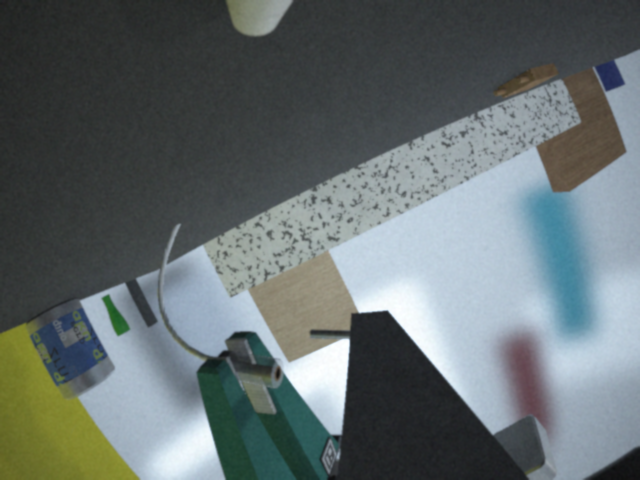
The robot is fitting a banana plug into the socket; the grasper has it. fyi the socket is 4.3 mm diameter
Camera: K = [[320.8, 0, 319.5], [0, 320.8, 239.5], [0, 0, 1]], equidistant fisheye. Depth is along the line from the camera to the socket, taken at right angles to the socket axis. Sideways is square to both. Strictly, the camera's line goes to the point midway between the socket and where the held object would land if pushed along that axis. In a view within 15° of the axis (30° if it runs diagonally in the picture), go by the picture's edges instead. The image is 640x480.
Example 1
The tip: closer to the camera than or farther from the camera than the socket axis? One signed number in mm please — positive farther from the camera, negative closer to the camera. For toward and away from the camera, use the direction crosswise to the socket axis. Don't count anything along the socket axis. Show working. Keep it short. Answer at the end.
Tip at [309, 333], socket at [277, 373]
Gap along the axis ≈ 2.4 mm
Pushed straight in, it lands at [304, 333]
Its miss has a component of 21.5 px farther from the camera
Scale that way ≈ 0.9 px/mm
Offset = 21.5 / 0.9 = 23.9 mm
=> 23.9
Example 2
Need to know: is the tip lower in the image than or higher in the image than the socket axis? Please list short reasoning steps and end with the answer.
Tip at [309, 333], socket at [277, 373]
Gap along the axis ≈ 2.4 mm
Pushed straight in, it lands at [304, 333]
Its miss has a component of 43.1 px up in the image
Scale that way ≈ 2.49 px/mm
Offset = 43.1 / 2.49 = 17.3 mm
=> Higher
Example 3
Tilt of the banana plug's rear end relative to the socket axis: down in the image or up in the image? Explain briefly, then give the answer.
Tip at [309, 333]
10 mm back along its center line: [333, 334]
If it were straight, that would be at [332, 335]
The difference has a component of 1.4 px up in the image
At about 2.33 px/mm, that's 1.4 / 2.33 = 0.6 mm
Its rear end leans asin(0.6 / 10) = 3° that way, so its tip points down in the image
=> Up
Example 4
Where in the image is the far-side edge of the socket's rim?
[280, 373]
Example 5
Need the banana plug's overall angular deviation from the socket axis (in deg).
9°
